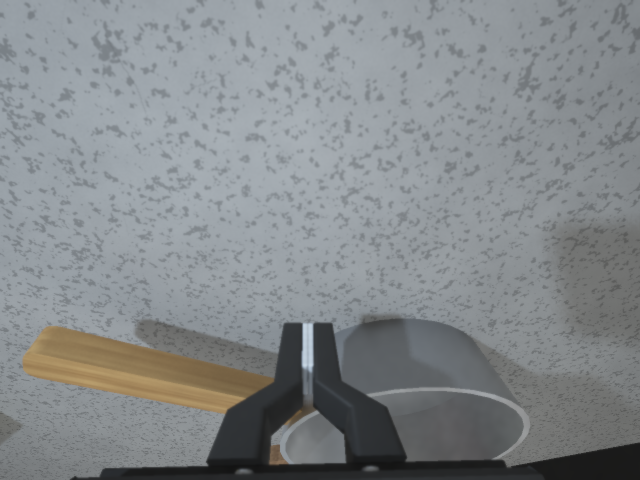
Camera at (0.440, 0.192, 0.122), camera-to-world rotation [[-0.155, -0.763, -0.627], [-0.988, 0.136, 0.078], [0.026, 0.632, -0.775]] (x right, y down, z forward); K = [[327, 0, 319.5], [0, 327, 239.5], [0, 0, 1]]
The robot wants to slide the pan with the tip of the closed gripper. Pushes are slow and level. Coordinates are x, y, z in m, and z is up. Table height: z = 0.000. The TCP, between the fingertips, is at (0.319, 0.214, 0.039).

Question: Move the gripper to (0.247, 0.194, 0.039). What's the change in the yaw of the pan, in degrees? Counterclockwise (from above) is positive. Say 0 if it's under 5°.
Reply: 0
